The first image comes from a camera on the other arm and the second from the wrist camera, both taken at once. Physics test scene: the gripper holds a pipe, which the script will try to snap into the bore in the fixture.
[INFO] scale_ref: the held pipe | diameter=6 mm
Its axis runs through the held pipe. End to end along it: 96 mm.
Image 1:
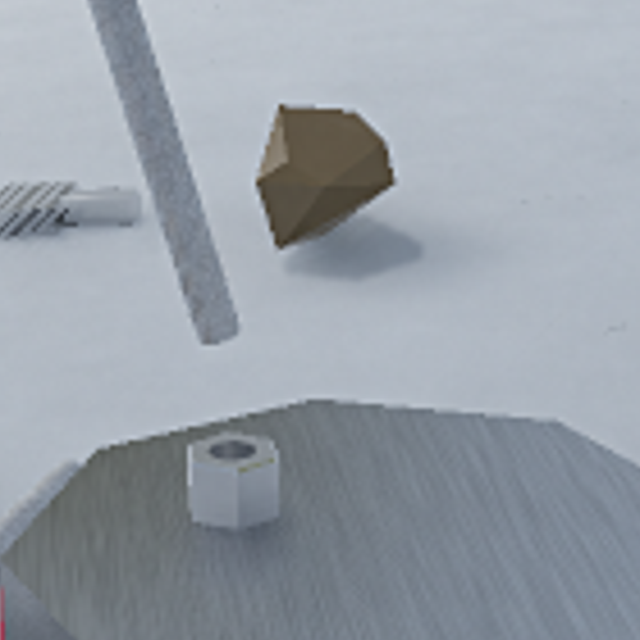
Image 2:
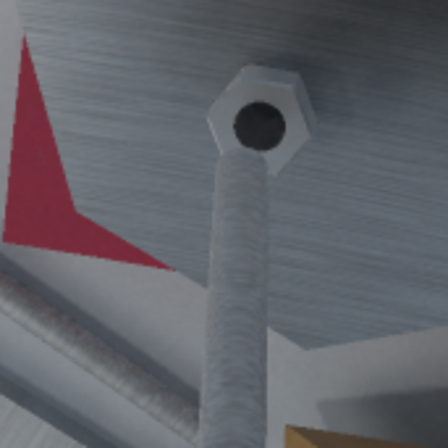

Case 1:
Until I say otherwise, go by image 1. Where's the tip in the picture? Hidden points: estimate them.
(219, 333)
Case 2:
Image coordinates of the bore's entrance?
(232, 450)
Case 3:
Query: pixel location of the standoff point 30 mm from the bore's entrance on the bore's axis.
(224, 244)
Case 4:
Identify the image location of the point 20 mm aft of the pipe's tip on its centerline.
(178, 205)
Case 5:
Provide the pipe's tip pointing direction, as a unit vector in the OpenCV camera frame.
[0.29, 0.88, 0.37]
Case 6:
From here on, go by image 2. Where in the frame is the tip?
(242, 169)
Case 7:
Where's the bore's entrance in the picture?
(259, 126)
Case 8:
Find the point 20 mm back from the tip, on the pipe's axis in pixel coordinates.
(238, 268)
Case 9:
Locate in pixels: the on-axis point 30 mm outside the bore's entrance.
(234, 191)
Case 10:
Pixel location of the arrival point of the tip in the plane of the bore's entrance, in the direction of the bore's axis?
(256, 135)
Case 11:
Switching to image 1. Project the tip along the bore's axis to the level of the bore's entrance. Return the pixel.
(223, 450)
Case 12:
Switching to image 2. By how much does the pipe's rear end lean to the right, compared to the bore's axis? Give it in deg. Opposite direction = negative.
4.5
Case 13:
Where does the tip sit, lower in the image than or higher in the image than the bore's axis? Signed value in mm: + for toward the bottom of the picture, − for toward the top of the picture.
1
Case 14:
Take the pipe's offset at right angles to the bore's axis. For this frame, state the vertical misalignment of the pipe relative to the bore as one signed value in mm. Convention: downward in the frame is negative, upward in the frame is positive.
-1 mm
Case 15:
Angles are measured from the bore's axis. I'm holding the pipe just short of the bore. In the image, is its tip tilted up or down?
Up
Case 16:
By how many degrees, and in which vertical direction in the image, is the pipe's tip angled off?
15.4° up
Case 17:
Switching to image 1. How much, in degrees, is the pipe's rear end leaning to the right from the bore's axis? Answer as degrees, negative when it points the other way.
-13.8
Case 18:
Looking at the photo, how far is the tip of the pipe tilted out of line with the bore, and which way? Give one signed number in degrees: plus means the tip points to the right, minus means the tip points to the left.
13.8°
